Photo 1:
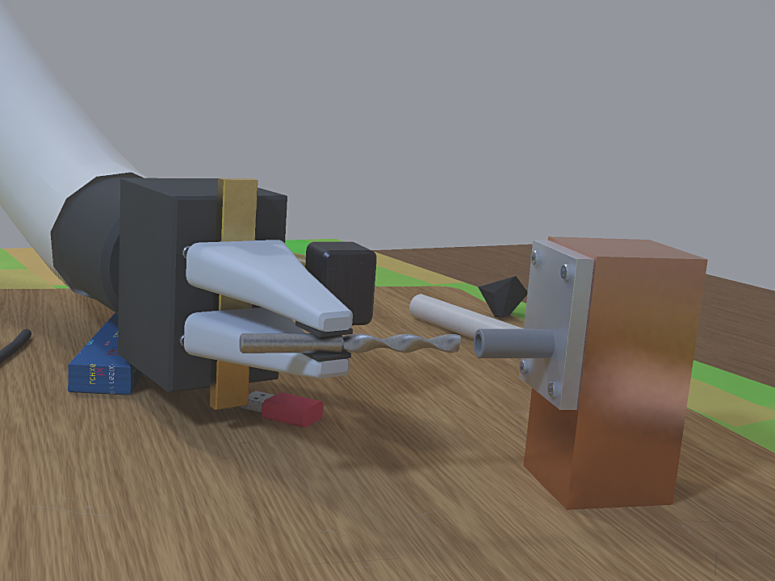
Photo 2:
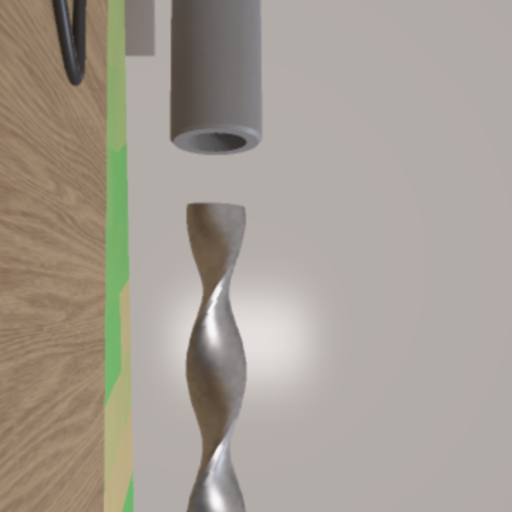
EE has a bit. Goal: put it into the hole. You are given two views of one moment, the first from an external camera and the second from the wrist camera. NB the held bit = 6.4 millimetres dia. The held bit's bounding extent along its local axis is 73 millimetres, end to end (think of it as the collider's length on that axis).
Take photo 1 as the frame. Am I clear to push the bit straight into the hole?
Yes. It's lined up and straight, so slide it straight in.
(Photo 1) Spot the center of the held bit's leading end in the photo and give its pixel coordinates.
[458, 343]
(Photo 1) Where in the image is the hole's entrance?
[478, 343]
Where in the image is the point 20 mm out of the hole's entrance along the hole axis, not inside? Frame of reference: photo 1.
[421, 343]
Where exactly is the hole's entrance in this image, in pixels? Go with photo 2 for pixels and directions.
[216, 142]
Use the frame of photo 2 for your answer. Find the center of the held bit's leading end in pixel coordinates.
[216, 205]
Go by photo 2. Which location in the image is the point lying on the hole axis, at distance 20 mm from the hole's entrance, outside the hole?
[216, 327]
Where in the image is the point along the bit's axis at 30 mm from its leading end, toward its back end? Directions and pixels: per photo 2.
[216, 496]
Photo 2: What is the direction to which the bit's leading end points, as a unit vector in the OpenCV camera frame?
[0.00, -0.99, 0.15]
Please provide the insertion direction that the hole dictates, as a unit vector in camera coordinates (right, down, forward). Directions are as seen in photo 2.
[0.00, -0.99, 0.15]
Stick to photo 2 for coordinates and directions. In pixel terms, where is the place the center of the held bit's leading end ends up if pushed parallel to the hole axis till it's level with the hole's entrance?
[216, 142]
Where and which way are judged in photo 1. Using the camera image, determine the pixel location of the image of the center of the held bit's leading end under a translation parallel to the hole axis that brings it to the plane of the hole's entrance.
[478, 343]
